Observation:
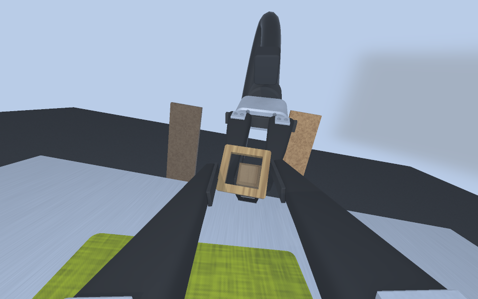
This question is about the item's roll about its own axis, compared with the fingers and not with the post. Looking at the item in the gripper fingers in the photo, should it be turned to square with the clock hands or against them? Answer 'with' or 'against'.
against
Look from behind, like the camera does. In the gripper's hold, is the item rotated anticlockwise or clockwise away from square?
It's rotated clockwise by 13 degrees.
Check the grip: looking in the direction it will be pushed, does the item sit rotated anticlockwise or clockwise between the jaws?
It sits rotated clockwise between the jaws.
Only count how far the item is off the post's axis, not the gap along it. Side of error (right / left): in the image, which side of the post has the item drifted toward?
Left
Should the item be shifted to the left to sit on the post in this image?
No
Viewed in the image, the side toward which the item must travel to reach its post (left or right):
Right
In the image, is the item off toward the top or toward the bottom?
Top
